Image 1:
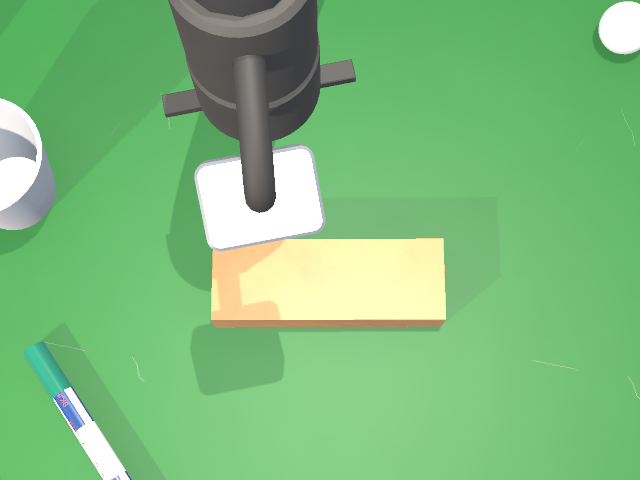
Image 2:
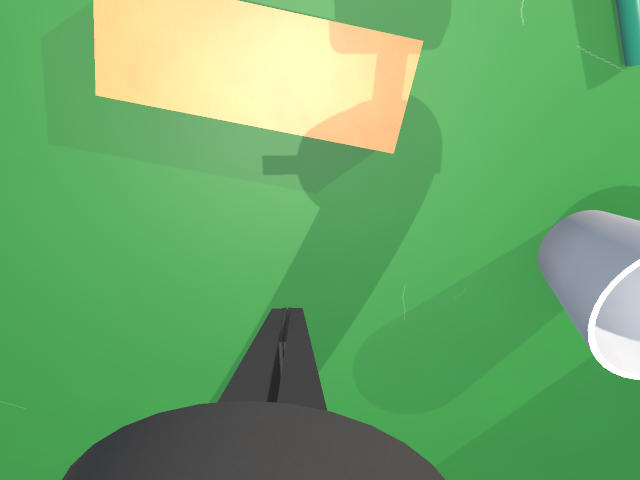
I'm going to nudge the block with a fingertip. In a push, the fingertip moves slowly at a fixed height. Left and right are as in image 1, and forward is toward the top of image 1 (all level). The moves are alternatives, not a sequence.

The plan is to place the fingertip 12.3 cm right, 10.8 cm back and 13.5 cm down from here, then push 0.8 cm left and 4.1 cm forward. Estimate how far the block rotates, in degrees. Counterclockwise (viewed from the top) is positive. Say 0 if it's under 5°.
15

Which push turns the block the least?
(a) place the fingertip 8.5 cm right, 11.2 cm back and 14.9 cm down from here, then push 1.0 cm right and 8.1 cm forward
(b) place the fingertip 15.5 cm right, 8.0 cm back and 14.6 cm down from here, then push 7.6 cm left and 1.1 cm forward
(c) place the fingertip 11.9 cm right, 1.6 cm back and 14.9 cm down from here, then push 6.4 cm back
(b)

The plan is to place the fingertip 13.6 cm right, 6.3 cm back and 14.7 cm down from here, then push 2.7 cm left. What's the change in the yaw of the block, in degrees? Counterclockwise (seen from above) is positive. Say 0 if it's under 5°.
0

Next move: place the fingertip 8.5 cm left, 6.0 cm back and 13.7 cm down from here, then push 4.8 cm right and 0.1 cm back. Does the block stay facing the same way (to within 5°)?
Yes.

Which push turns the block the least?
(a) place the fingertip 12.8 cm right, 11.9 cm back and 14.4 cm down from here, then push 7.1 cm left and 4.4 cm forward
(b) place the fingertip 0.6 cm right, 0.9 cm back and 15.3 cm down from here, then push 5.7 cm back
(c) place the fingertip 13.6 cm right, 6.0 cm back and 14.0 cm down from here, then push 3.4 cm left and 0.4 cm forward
(c)
